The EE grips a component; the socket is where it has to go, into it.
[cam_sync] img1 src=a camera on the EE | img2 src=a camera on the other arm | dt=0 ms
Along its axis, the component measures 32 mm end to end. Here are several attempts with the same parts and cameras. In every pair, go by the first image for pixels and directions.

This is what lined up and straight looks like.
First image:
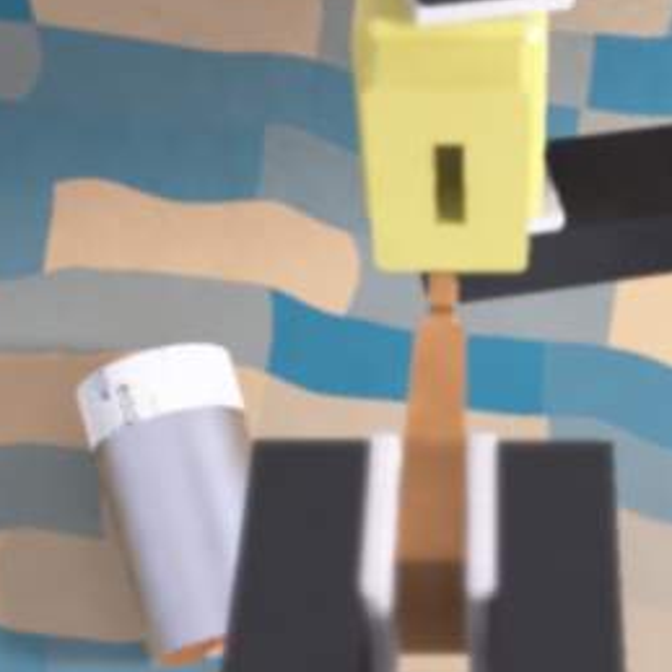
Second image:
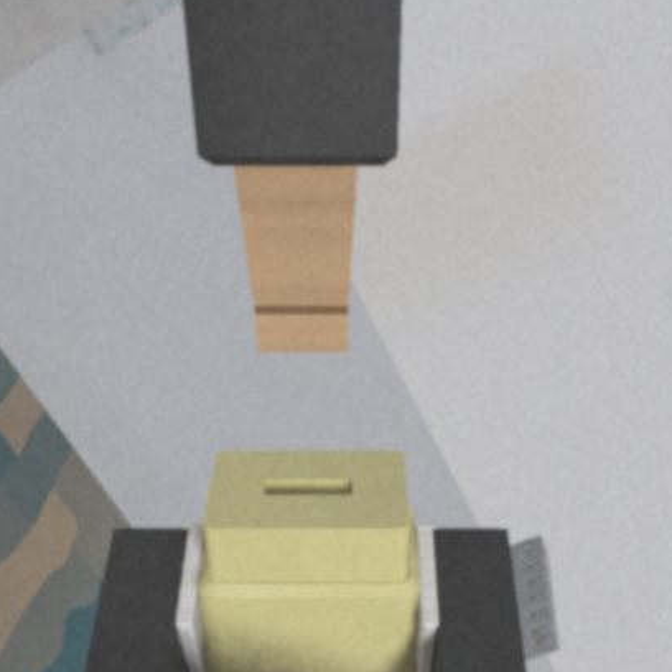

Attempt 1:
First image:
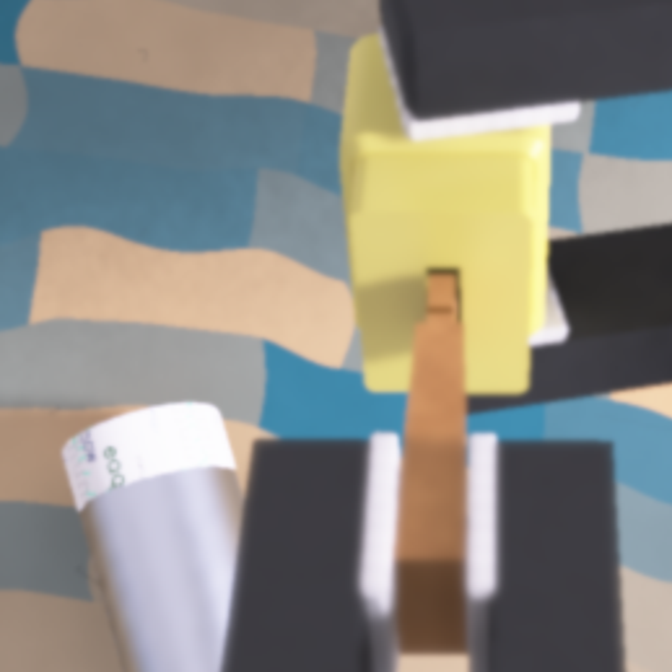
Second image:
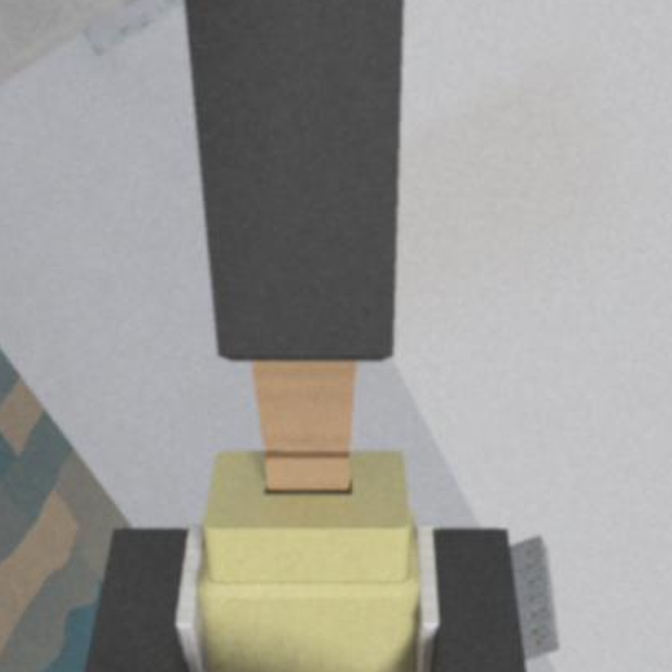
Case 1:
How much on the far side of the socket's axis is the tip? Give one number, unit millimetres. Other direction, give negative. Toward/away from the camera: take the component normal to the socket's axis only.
-0.1

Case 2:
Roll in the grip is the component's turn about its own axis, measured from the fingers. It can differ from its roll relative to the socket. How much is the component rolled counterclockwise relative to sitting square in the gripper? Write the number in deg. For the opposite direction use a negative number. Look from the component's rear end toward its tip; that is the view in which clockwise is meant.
0

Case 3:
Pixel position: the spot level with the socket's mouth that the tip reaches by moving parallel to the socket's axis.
(443, 307)

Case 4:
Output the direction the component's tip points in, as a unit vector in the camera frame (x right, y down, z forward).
[0.01, -0.77, 0.63]

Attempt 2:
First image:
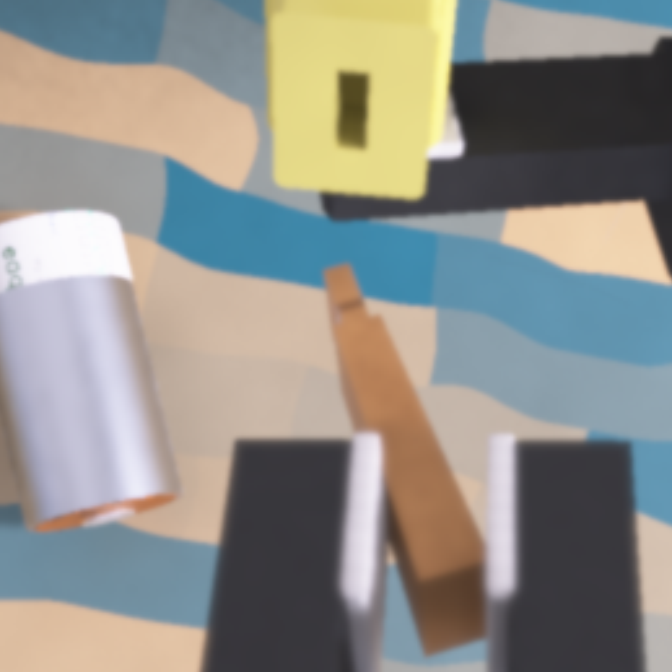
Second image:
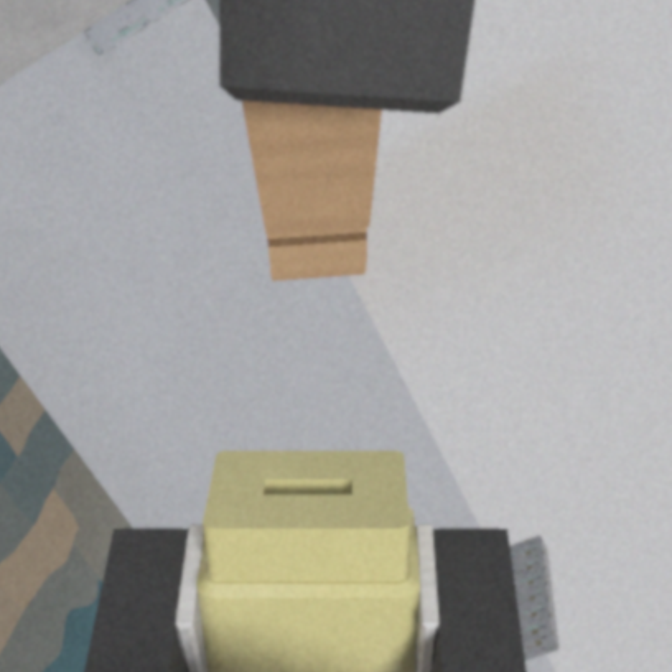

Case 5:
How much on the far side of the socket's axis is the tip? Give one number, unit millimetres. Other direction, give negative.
-1.7

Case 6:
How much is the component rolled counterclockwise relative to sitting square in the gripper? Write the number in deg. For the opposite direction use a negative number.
0

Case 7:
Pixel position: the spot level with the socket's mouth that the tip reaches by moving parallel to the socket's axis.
(358, 98)

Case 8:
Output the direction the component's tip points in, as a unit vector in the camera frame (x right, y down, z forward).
[-0.33, -0.80, 0.50]

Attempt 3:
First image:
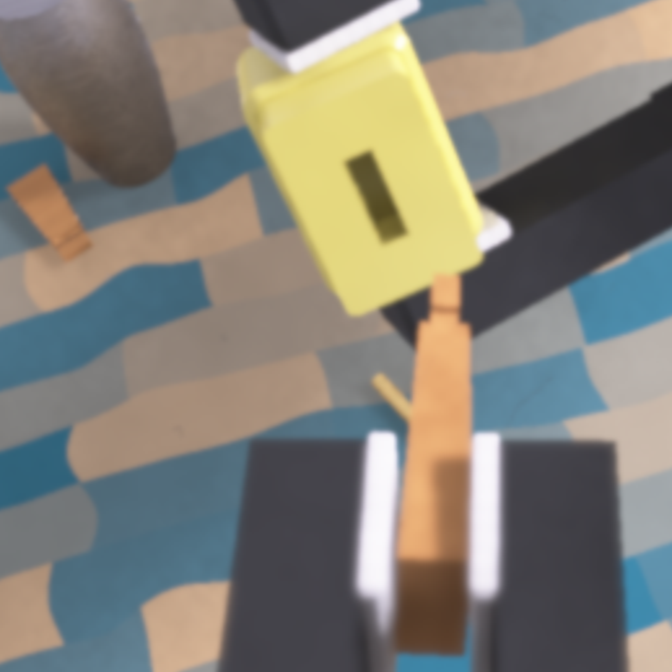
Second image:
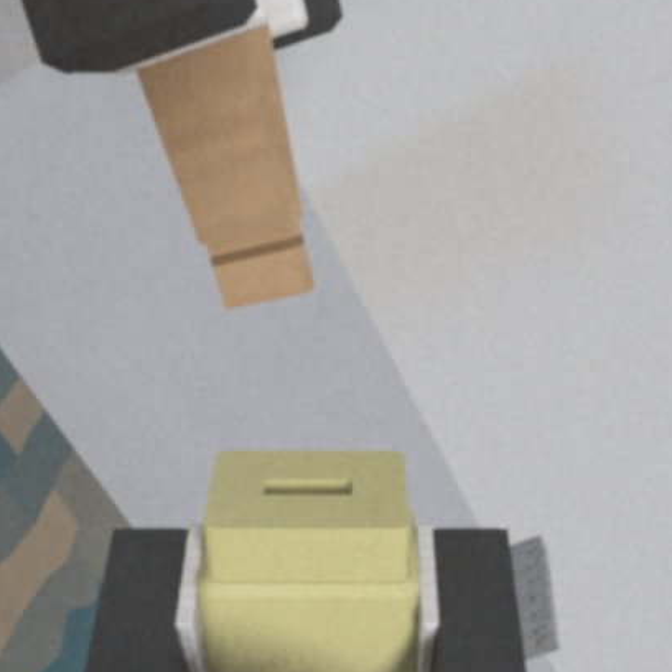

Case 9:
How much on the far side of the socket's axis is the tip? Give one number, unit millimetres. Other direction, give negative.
2.7

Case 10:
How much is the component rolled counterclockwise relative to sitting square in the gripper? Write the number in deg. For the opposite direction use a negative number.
-4

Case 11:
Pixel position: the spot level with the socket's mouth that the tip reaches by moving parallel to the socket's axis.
(408, 214)

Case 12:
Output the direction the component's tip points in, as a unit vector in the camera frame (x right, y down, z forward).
[0.01, -0.77, 0.63]

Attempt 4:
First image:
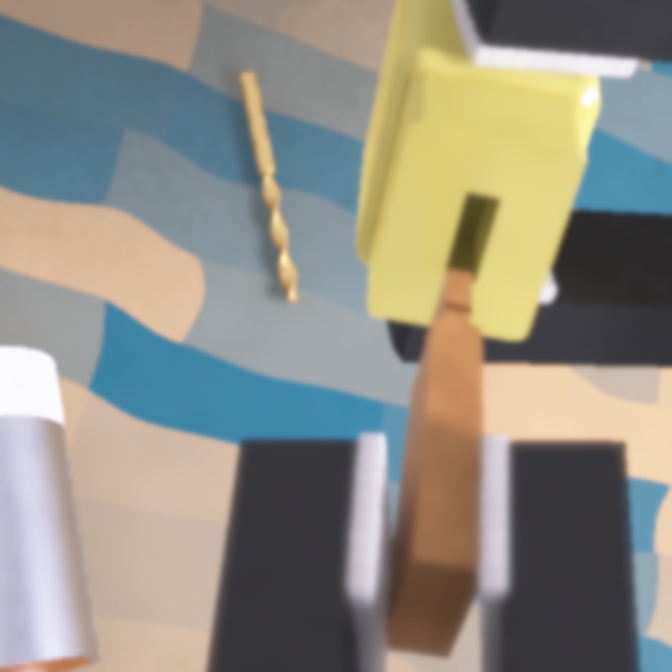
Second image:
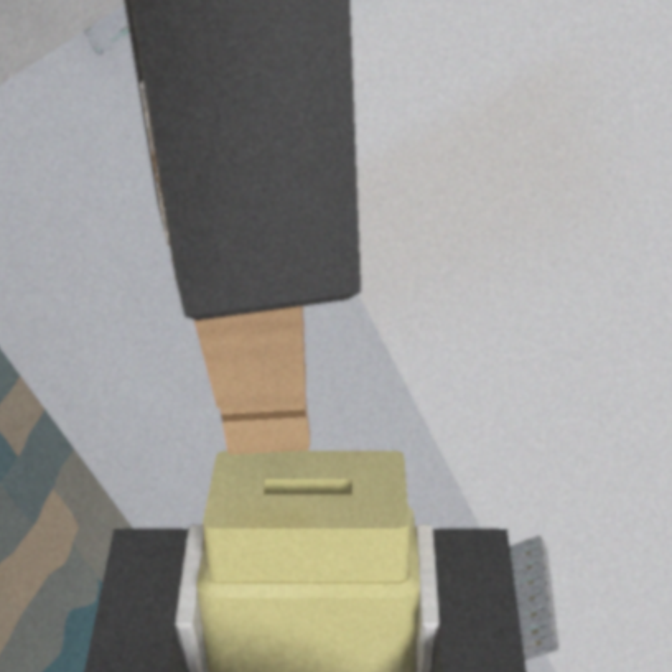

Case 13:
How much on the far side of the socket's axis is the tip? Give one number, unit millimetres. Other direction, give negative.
3.8

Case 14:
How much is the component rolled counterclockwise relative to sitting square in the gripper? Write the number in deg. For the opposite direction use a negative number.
-14

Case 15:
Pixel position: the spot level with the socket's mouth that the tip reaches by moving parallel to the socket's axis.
(449, 271)

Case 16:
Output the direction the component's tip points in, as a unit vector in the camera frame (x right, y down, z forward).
[0.02, -0.79, 0.61]

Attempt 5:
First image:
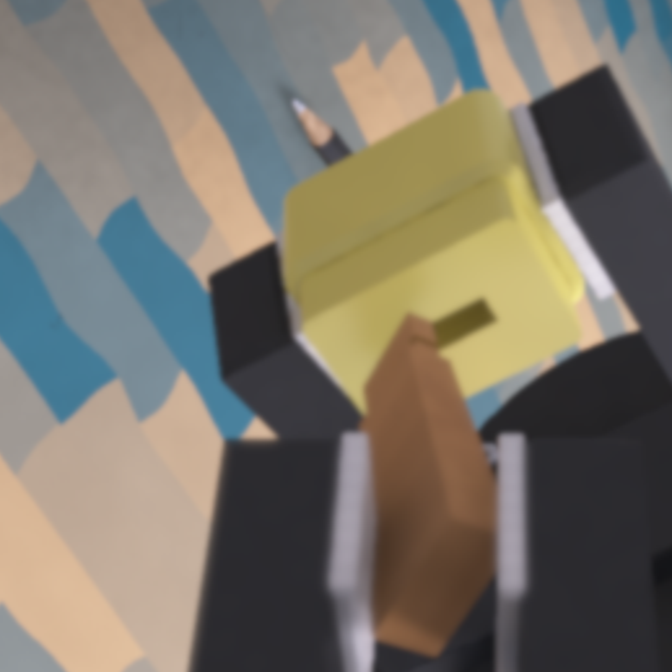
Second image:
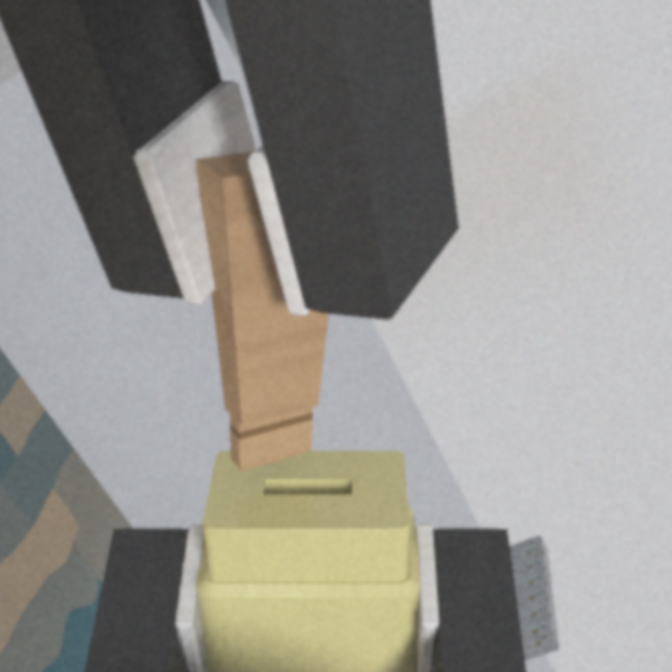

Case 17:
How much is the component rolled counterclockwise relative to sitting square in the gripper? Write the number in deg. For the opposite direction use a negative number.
-30

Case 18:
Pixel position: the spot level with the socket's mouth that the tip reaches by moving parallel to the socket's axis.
(394, 336)

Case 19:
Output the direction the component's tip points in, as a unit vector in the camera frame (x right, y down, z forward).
[-0.16, -0.62, 0.77]
